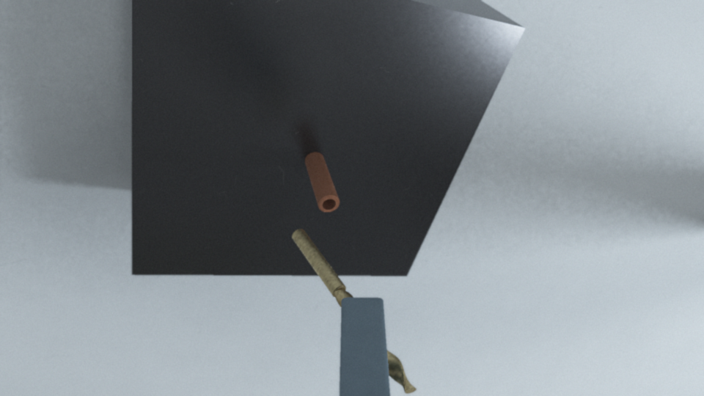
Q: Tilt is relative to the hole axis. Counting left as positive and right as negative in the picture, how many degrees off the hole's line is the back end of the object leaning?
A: -16°
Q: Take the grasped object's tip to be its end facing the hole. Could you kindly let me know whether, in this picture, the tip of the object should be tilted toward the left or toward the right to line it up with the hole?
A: The tip should be tilted toward the right.
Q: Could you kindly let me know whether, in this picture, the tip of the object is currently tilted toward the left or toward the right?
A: The tip is tilted toward the left.
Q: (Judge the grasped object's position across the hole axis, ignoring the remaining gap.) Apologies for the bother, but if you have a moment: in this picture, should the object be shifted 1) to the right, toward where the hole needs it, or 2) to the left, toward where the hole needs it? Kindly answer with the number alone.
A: 1
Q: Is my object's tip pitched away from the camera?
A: No.
